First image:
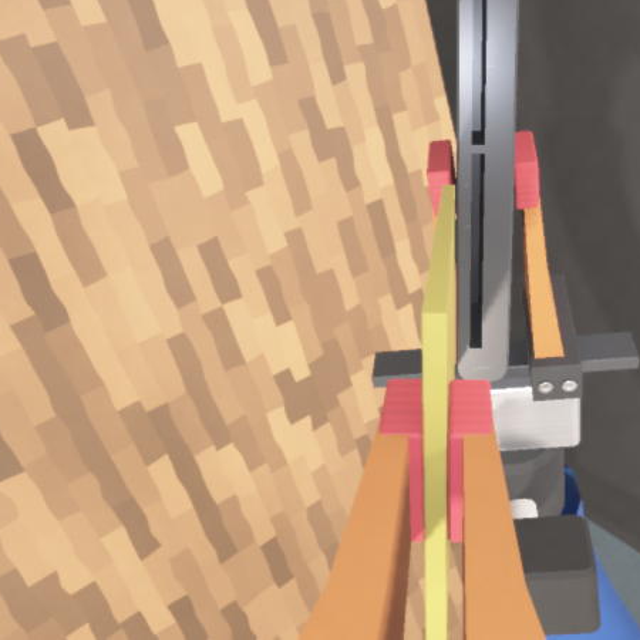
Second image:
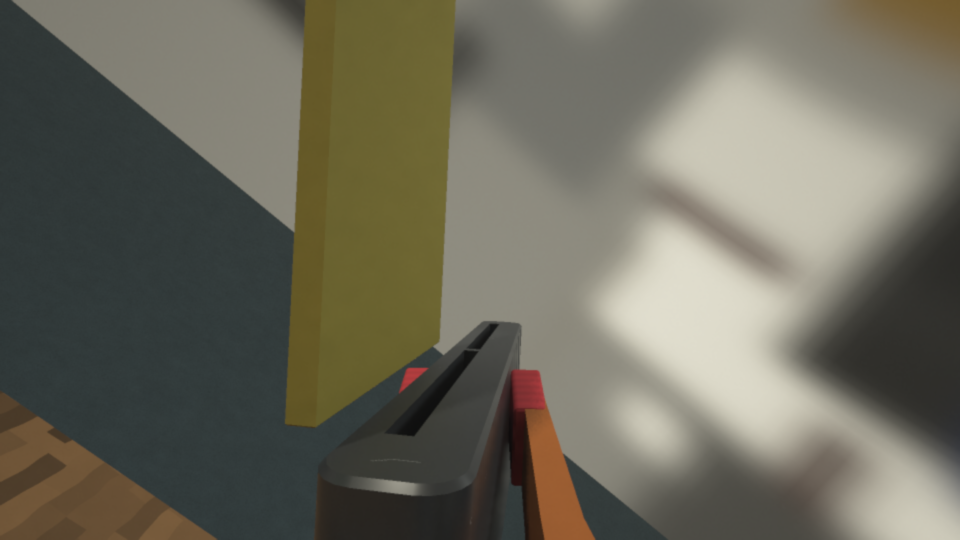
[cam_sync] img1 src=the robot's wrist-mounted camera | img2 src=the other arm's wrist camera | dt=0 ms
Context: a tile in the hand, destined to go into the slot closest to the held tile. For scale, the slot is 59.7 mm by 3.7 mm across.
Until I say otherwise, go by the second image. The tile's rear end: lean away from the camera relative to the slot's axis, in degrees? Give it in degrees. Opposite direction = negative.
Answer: 0
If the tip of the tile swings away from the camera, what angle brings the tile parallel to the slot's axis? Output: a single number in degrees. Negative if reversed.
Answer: 0
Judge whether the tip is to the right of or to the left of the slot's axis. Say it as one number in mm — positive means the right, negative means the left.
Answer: -10.0
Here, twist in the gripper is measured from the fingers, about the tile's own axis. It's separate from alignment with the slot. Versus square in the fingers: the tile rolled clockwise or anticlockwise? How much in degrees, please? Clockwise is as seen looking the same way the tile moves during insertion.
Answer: 0°
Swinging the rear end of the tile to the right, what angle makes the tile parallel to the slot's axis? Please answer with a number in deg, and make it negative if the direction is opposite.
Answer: 0
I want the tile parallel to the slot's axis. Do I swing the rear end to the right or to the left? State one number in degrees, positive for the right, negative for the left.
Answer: 0
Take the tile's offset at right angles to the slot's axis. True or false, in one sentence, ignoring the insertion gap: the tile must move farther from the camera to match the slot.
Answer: True, it must move farther from the camera.
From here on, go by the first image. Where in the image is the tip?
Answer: (448, 284)
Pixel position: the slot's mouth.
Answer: (476, 255)
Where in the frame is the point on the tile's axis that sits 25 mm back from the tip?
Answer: (446, 317)
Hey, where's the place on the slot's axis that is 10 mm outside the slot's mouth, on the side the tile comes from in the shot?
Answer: (477, 265)
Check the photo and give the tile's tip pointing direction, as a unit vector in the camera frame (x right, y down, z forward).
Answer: [0.01, -0.29, 0.96]
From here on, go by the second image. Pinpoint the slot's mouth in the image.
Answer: (448, 377)
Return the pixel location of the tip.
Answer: (391, 368)
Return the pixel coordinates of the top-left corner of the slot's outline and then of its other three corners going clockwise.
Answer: (464, 350), (479, 351), (414, 436), (383, 433)
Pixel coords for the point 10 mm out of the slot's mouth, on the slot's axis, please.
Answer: (451, 323)
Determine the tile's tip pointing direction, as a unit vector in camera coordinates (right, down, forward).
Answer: [-0.05, 1.00, 0.00]
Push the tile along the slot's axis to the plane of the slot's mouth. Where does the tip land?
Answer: (391, 384)
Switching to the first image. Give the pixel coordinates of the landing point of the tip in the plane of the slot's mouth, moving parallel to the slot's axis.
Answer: (448, 281)
